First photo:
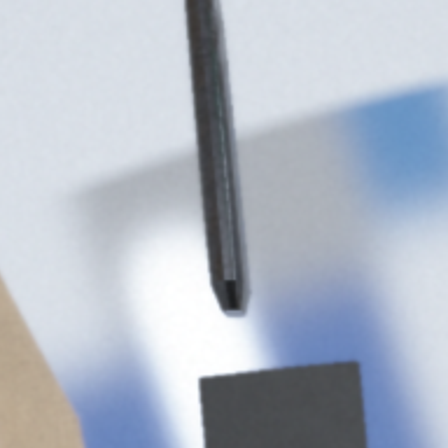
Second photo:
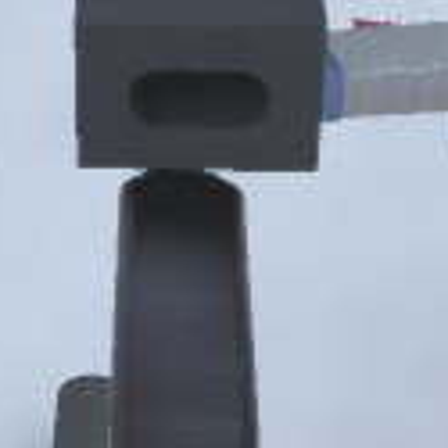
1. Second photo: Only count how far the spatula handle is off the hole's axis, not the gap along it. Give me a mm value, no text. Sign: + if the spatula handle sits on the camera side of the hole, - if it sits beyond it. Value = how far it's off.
-5.8
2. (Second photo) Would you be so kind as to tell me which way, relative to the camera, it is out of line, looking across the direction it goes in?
Away from the camera
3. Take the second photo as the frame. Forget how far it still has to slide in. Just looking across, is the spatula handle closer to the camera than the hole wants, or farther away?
farther away
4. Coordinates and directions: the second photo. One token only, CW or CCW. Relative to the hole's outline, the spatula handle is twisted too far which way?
CW
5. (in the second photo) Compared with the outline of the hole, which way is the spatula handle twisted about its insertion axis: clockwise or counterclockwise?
It's twisted clockwise.
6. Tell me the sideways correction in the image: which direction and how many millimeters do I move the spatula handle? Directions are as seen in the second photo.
Right, 2.4 mm
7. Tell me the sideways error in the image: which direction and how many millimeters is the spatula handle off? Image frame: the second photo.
Left, 2.4 mm
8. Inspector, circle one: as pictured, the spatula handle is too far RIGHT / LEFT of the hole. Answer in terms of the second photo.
Left
